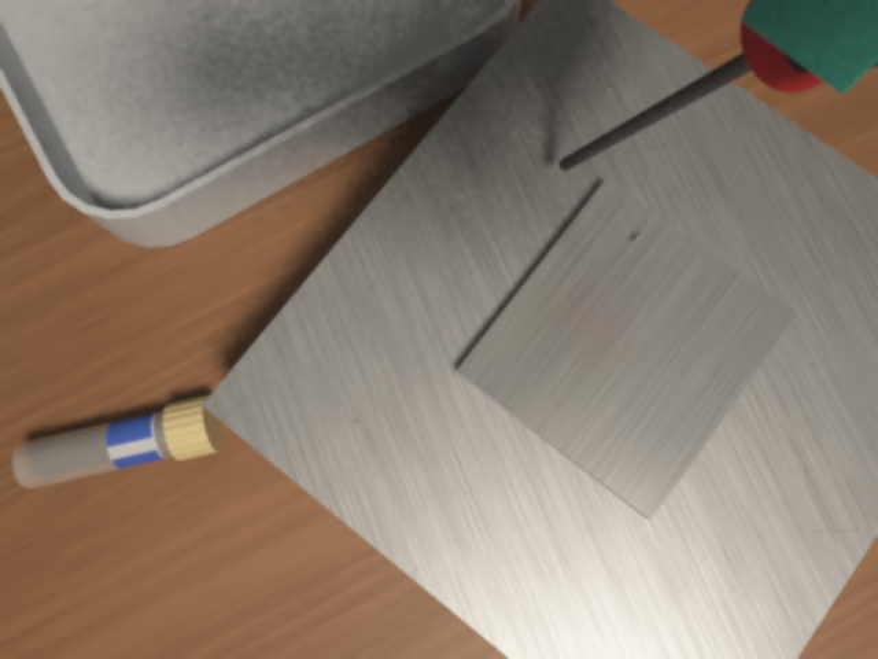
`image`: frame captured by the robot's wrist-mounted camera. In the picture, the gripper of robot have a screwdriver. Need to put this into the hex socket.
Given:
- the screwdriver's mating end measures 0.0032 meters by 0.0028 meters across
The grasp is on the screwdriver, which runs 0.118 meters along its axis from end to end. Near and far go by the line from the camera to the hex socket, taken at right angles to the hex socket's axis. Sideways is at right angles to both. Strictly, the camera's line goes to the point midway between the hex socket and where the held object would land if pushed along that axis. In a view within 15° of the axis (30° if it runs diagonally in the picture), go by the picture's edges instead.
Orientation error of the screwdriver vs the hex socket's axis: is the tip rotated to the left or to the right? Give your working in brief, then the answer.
Tip at (564, 164)
50 mm back along its center line: (672, 104)
If it were straight, that would be at (604, 53)
The difference has a component of 83.1 px to the right
At about 5.46 px/mm, that's 83.1 / 5.46 = 15.2 mm
Its upper end leans asin(15.2 / 50) = 18° that way, so its tip points to the left
Answer: Left
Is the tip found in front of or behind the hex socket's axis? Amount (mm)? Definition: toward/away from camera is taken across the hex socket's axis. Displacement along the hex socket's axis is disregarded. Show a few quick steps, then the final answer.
Tip at (564, 164), hex socket at (632, 233)
Gap along the axis ≈ 5.9 mm
Pushed straight in, it lands at (560, 174)
Its miss has a component of 20.4 px away from the viewer
Scale that way ≈ 3.7 px/mm
Offset = 20.4 / 3.7 = 5.5 mm
Answer: Behind, 5.5 mm
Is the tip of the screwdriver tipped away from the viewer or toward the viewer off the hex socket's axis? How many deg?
Away, 2°
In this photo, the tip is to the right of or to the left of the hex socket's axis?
Left
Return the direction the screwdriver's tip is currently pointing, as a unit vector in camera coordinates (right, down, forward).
[-0.23, 0.01, 0.97]
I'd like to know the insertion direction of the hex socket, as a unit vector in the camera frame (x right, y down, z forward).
[0.02, 0.19, 0.98]
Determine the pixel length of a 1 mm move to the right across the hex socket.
4.0
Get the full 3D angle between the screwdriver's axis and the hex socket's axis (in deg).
18°
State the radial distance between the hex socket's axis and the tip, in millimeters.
23.8 mm
